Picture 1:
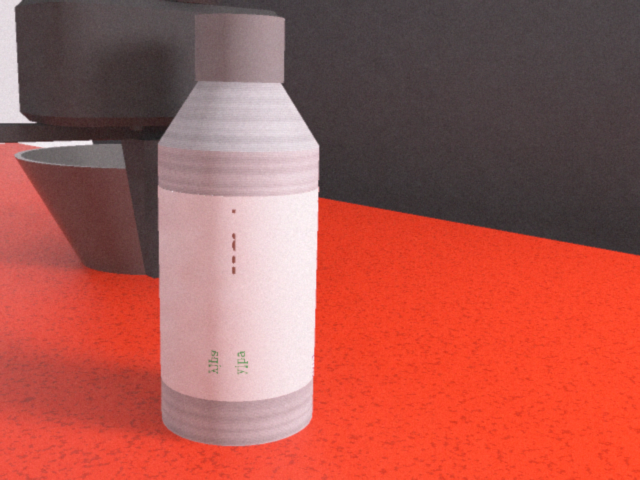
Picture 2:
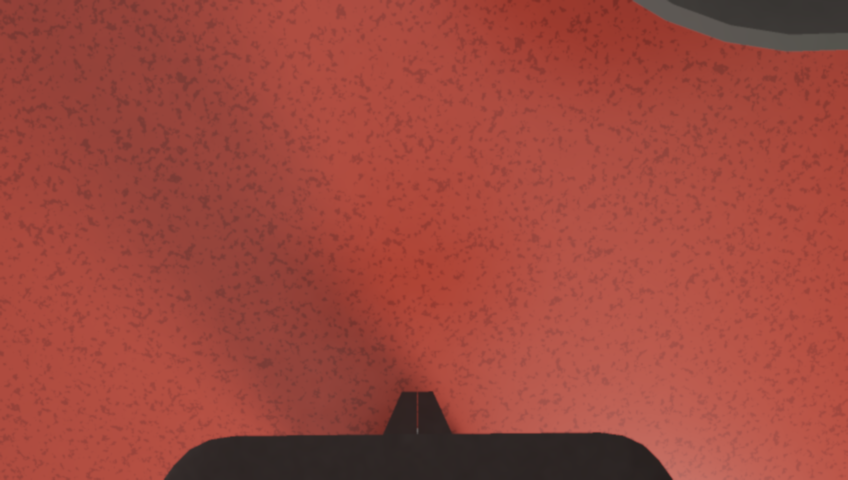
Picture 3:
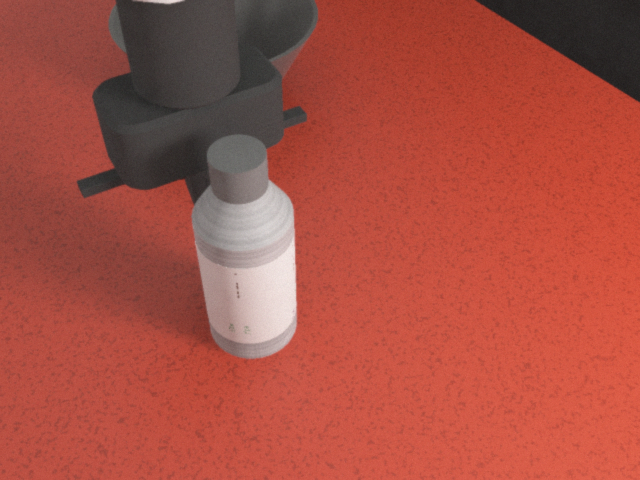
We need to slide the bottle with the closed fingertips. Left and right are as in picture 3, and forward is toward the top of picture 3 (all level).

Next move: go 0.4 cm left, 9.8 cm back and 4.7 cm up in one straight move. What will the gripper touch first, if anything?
The bottle
